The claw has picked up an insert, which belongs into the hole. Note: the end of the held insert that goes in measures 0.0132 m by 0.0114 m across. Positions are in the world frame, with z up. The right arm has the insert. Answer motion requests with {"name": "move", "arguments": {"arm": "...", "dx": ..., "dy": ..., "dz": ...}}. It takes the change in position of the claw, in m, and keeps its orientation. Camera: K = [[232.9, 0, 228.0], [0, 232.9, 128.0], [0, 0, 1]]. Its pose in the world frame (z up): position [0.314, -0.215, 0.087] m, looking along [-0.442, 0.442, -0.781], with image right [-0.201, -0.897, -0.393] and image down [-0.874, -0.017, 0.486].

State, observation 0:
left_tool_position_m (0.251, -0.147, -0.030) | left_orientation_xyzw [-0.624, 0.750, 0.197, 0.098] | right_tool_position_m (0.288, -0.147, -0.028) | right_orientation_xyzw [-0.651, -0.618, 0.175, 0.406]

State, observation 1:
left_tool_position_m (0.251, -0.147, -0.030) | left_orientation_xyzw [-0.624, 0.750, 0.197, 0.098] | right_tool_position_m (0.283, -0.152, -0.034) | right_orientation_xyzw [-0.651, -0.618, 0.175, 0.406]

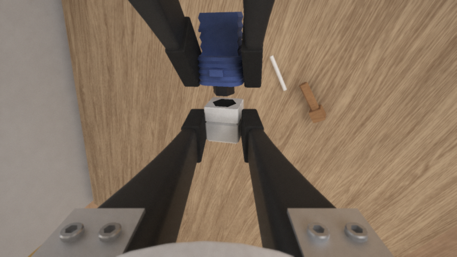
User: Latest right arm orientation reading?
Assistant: [-0.651, -0.618, 0.175, 0.406]

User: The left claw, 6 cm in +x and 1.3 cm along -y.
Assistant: {"name": "move", "arguments": {"arm": "left", "dx": 0.060, "dy": -0.013, "dz": 0.000}}
